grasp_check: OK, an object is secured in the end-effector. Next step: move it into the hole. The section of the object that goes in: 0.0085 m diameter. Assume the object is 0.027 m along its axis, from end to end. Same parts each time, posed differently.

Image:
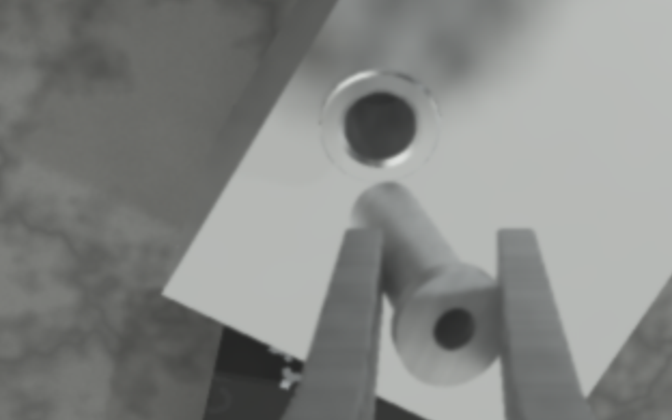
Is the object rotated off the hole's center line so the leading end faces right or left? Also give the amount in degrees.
left, 13°
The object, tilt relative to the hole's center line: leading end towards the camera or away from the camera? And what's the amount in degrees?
away, 6°
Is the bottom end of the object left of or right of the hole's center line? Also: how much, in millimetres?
0 mm
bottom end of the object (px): (384, 216)
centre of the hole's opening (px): (380, 128)
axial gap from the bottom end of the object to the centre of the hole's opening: 14 mm

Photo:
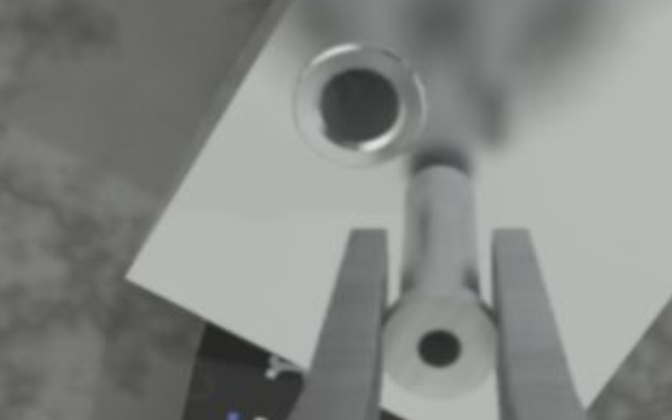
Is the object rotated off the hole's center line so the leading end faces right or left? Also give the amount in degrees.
0°
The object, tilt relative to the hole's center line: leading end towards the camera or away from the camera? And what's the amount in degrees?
0°
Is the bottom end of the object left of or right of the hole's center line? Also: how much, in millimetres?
right, 11 mm
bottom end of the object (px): (440, 197)
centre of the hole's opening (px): (359, 108)
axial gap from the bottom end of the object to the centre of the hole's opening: 2 mm

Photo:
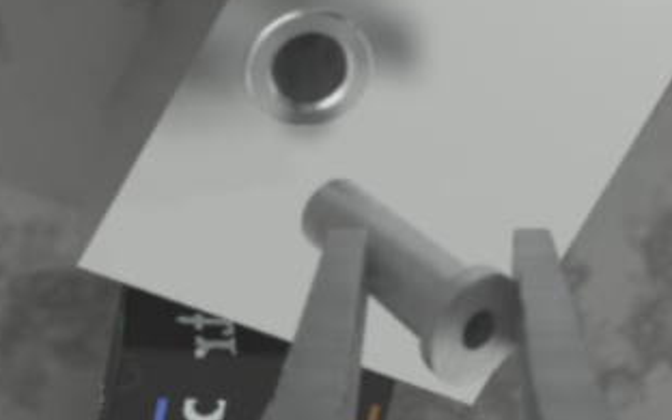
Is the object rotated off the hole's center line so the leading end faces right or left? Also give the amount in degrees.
left, 22°
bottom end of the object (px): (333, 212)
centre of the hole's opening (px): (310, 70)
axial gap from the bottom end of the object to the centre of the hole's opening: 13 mm

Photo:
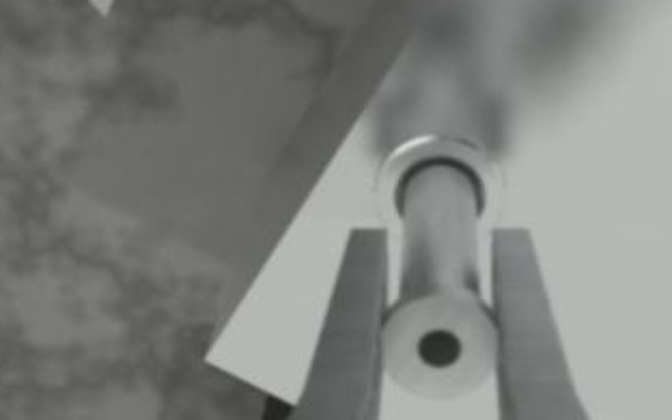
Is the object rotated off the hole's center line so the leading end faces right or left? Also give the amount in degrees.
0°
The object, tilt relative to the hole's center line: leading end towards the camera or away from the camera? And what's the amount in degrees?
0°
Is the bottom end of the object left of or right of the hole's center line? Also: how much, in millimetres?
0 mm
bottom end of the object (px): (440, 197)
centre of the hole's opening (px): (440, 197)
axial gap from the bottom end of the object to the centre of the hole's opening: 0 mm

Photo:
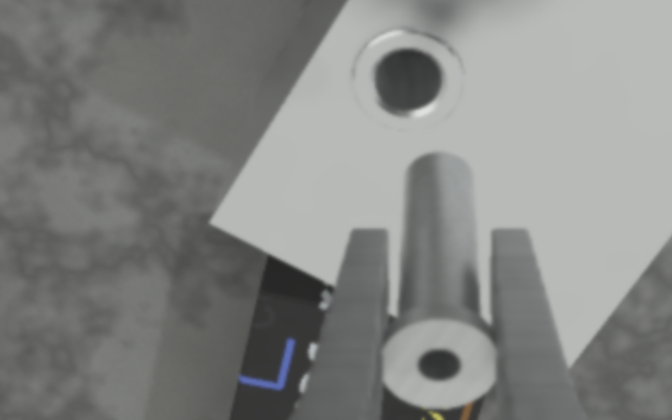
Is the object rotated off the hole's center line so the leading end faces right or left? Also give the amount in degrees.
left, 1°
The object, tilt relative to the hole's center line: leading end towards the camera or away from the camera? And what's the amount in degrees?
towards, 7°
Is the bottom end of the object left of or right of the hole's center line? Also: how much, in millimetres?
right, 4 mm
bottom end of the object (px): (439, 181)
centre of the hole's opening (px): (408, 82)
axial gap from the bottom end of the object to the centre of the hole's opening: 25 mm

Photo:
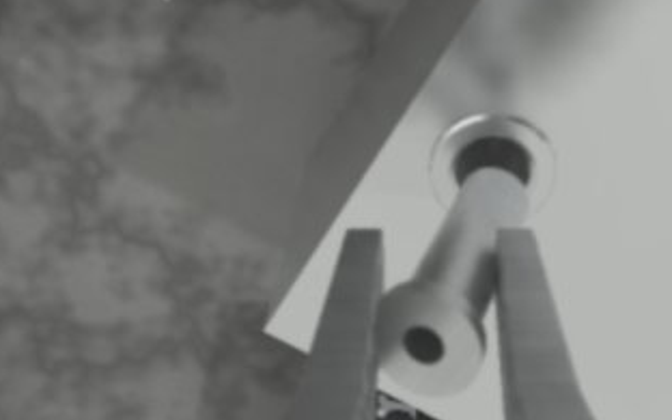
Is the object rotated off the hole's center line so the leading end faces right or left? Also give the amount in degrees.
right, 17°
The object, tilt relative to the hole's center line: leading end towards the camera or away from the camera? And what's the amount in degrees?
away, 2°
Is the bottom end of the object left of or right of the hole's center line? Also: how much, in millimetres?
0 mm
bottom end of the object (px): (495, 200)
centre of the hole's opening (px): (492, 173)
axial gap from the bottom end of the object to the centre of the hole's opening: 6 mm

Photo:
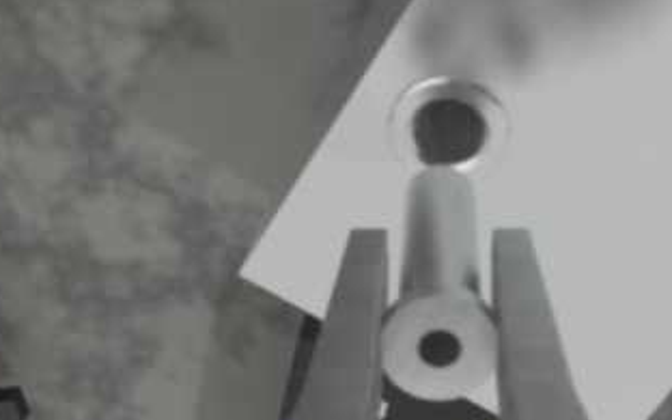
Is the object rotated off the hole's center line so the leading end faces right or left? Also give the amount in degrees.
left, 4°
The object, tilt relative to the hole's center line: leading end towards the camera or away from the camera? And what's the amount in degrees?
away, 3°
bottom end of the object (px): (440, 197)
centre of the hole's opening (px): (448, 134)
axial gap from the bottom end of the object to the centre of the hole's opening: 12 mm

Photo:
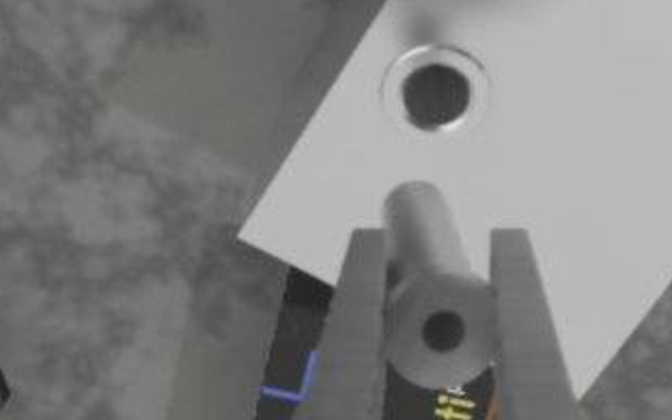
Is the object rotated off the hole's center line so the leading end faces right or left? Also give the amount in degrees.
left, 7°
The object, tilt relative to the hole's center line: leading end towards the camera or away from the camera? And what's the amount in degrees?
away, 10°
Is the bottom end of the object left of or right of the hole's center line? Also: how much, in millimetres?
left, 2 mm
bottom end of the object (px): (415, 214)
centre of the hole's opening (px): (436, 98)
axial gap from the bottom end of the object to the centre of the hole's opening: 25 mm
